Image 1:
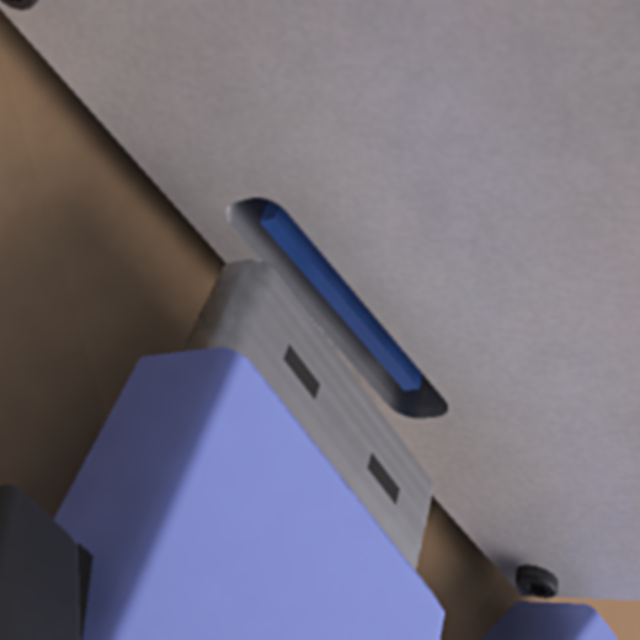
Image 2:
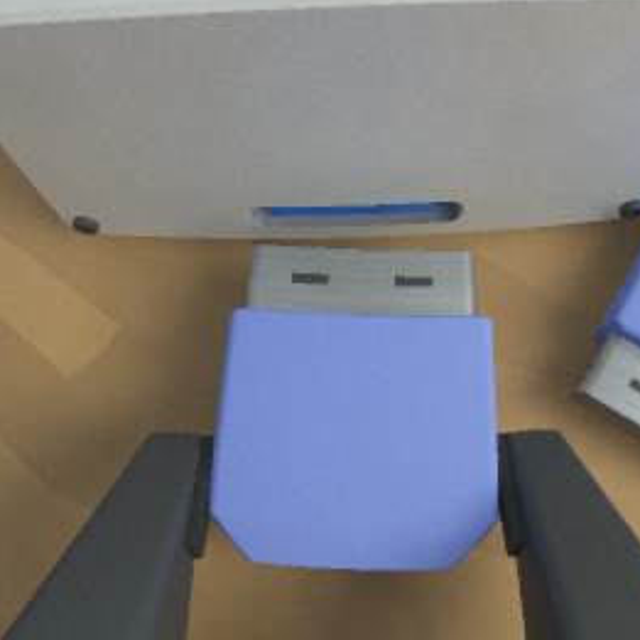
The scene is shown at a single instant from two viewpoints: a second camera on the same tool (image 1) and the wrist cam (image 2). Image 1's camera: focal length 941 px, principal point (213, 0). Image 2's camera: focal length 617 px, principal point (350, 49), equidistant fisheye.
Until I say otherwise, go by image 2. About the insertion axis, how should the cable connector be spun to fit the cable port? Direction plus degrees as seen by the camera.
CCW 3°

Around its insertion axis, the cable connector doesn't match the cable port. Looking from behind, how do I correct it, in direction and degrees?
Counter-clockwise by 3°

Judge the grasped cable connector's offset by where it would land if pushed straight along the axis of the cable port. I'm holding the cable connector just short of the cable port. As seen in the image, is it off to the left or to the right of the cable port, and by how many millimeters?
To the right, 1.2 mm

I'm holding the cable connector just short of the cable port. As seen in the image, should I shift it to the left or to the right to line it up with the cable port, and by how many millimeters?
To the left, 1.2 mm

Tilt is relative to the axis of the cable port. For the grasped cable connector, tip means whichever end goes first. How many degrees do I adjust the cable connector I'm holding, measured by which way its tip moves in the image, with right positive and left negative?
-3°

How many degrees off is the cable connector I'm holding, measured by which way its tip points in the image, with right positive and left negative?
3°
